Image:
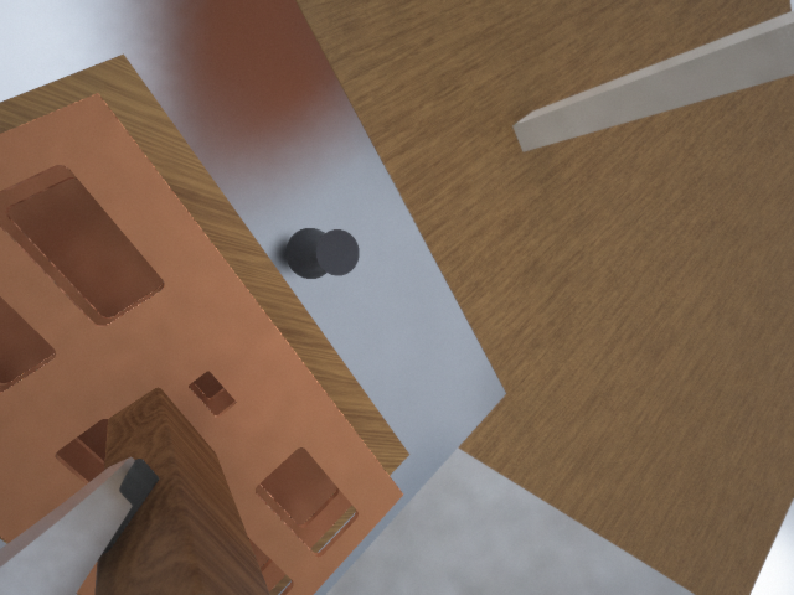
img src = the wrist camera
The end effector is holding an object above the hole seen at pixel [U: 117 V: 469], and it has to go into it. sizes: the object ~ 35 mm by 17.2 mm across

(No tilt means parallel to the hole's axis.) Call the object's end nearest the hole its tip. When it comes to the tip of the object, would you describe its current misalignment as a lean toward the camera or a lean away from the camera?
Toward
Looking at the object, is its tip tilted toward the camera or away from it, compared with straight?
toward
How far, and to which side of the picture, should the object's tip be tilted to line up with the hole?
3.0° to the right
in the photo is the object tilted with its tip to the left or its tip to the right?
left
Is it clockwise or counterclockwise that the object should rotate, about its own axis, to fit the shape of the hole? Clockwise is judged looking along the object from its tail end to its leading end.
counterclockwise
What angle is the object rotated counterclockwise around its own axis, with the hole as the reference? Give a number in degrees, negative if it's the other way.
-3.7
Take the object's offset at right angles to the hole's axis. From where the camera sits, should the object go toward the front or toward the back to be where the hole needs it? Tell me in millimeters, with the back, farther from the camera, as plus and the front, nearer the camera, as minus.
+15.8 mm
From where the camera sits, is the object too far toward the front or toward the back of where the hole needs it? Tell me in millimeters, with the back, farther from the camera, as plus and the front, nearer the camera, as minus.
-15.8 mm
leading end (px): [166, 439]
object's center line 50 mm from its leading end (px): [183, 533]
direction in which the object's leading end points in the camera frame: [-0.55, -0.15, 0.82]
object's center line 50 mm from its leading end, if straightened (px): [172, 518]
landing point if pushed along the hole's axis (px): [164, 421]
